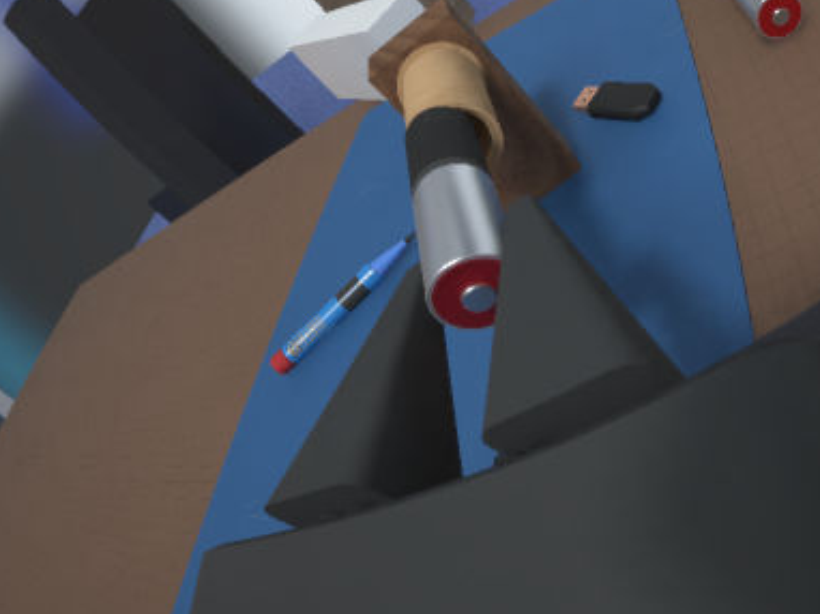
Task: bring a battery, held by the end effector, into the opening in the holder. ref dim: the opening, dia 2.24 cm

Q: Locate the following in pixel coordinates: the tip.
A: (440, 137)
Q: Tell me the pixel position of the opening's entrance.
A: (456, 147)
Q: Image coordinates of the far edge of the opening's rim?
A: (462, 177)
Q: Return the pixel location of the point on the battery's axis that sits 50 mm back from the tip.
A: (464, 237)
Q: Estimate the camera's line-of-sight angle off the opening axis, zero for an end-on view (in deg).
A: 30°
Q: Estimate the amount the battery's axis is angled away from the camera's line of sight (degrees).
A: 28°
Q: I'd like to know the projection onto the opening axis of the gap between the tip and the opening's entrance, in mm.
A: 2 mm
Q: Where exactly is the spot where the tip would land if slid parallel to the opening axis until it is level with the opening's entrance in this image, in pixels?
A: (439, 135)
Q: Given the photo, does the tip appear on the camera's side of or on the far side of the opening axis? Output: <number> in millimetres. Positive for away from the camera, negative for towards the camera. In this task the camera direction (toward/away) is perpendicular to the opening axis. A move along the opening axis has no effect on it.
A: -5
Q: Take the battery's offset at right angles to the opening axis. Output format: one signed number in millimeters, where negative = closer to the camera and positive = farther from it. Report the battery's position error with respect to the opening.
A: -5
